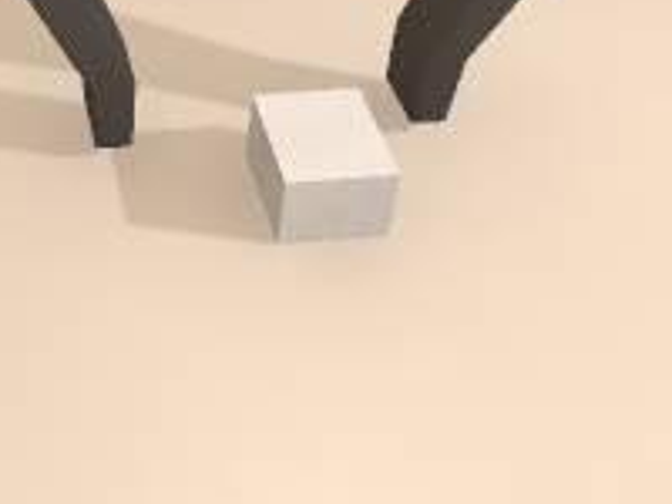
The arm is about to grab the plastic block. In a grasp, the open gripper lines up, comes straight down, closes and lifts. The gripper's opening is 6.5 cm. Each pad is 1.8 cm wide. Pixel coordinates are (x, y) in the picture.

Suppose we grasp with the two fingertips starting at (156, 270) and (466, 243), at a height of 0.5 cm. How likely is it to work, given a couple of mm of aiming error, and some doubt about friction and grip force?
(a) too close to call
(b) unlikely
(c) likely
b
